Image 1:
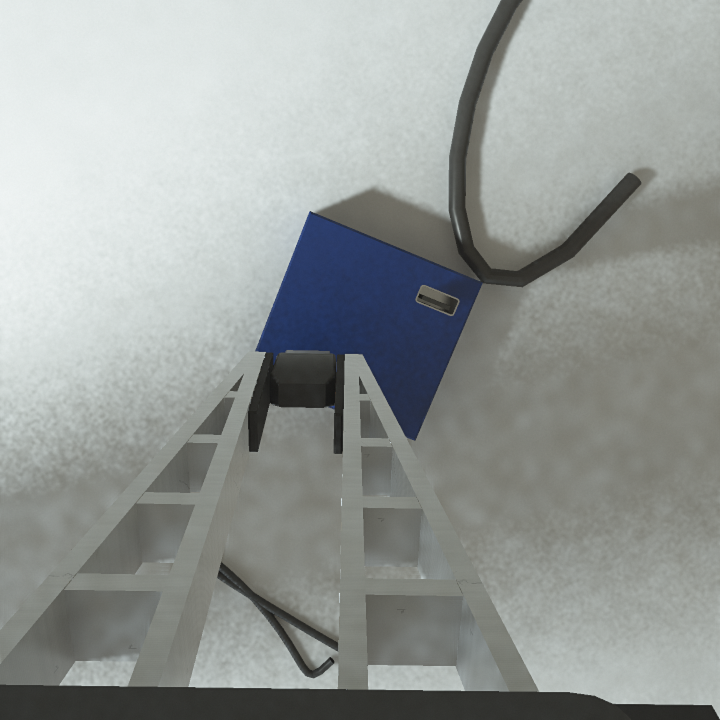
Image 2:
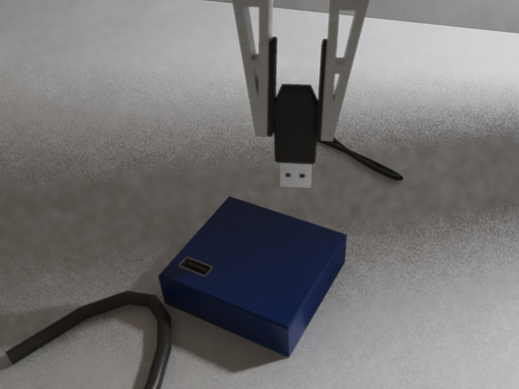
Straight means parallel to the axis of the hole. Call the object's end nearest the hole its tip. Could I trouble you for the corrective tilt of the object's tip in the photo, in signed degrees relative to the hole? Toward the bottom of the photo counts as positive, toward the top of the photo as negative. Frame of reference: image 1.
+3°
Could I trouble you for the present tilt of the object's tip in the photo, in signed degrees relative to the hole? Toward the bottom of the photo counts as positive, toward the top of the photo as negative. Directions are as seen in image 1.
-3°
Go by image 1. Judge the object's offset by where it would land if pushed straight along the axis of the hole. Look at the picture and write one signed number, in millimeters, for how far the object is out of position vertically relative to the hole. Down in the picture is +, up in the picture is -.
+13.3 mm
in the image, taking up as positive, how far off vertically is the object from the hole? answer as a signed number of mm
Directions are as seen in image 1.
-13.3 mm
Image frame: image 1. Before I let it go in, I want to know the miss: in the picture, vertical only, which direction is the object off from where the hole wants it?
Down
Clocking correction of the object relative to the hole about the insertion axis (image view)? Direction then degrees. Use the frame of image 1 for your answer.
CW 21 deg
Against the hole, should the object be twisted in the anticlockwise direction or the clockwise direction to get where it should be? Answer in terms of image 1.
clockwise
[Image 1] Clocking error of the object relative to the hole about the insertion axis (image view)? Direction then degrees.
CCW 21 deg
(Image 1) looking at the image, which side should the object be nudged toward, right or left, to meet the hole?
right
